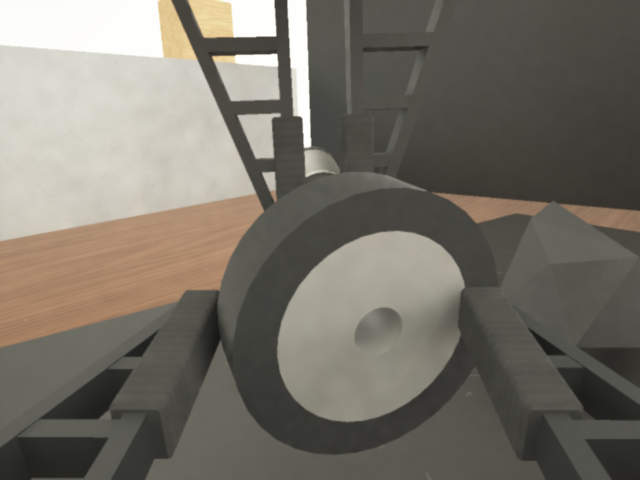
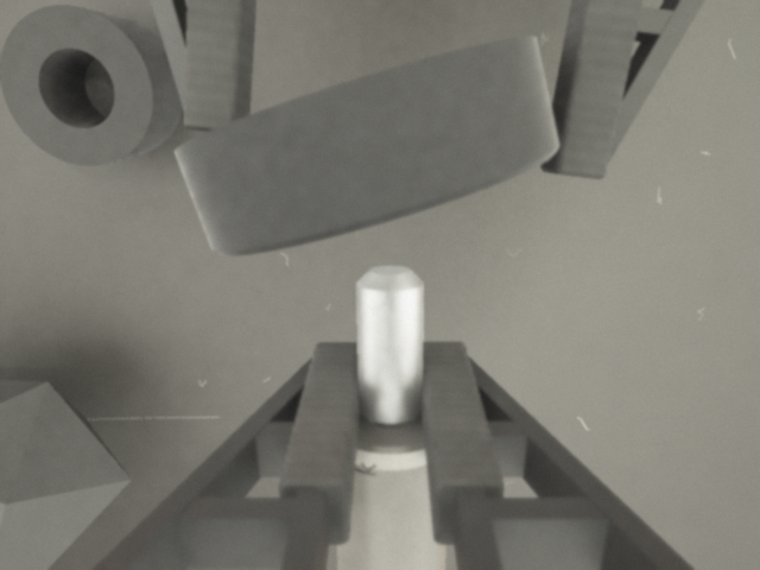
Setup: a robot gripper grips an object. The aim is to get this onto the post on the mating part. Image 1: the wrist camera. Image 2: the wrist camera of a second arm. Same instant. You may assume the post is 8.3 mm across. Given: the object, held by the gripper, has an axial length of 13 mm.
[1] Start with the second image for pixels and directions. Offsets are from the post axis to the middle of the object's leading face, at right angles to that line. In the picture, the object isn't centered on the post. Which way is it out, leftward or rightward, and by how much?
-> Leftward, 0.8 mm
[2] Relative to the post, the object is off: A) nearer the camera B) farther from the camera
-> B
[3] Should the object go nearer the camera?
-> Yes
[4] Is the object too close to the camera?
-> No.
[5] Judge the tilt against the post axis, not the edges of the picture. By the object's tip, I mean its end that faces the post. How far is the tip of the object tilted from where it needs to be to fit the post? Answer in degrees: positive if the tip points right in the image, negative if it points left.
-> +16.1°
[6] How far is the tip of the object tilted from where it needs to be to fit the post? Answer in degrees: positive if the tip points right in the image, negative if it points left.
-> +16.1°
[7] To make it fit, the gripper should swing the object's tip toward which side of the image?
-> Left
